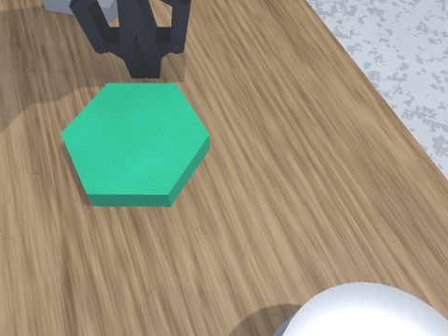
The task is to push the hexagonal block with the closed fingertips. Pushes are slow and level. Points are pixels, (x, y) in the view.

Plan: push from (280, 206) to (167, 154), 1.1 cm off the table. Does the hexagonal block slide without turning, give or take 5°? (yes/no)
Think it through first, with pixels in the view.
In the view, it goes mostly left.
The center of mass is at (137, 141).
The push's line passes through the center of mass.
Pushing left, through the center of mass, slides it with almost no turn.
Answer: yes
